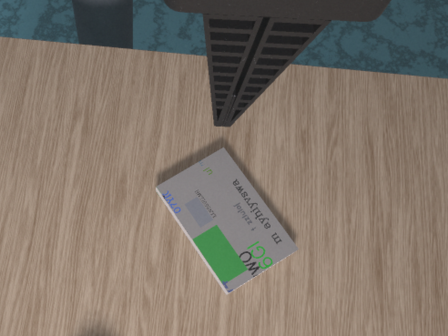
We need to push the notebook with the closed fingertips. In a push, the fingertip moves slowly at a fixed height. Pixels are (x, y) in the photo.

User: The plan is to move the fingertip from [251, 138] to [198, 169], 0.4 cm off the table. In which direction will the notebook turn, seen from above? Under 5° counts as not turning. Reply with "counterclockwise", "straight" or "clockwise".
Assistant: counterclockwise
